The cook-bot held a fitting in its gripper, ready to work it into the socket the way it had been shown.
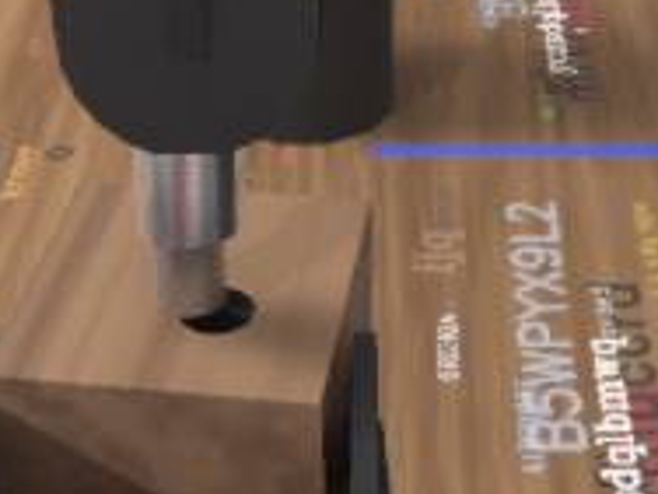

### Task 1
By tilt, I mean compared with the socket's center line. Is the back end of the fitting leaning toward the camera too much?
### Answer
No

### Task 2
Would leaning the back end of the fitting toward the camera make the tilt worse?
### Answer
No

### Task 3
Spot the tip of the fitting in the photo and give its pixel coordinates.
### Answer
x=190, y=302

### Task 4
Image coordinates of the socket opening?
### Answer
x=217, y=310

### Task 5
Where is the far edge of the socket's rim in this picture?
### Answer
x=215, y=287

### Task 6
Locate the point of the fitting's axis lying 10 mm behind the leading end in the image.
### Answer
x=186, y=197

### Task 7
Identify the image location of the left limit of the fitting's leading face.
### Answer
x=154, y=304

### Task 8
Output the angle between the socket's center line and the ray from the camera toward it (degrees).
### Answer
53°

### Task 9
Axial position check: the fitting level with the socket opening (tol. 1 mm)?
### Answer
Yes

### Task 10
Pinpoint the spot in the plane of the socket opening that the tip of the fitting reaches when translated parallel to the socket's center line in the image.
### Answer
x=191, y=310

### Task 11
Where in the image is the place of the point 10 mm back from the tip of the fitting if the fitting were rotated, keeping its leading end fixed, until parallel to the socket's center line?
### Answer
x=183, y=209

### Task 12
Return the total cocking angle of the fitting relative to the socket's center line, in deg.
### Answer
13°
